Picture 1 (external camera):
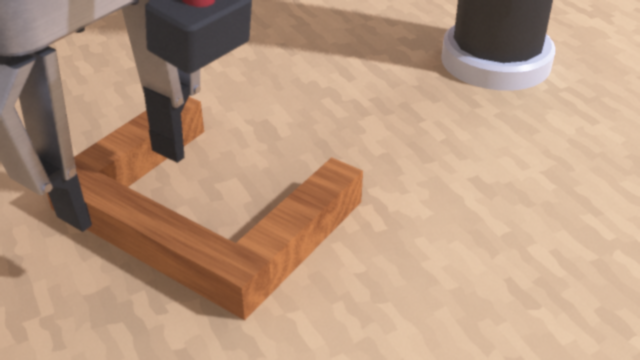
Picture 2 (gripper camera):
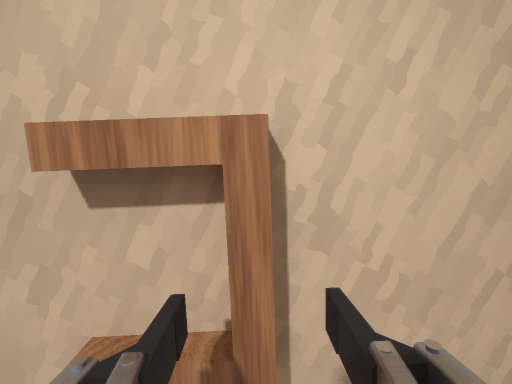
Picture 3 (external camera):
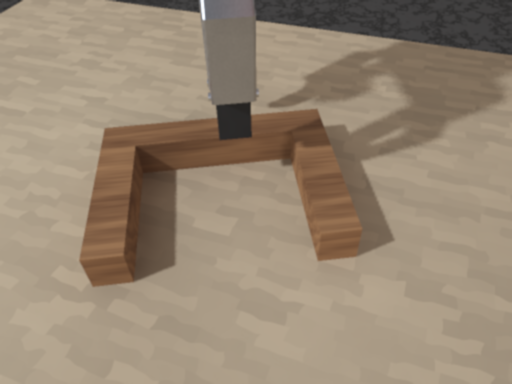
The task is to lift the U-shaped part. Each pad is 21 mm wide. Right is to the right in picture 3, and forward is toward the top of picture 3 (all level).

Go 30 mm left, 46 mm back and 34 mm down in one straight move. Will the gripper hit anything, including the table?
Yes
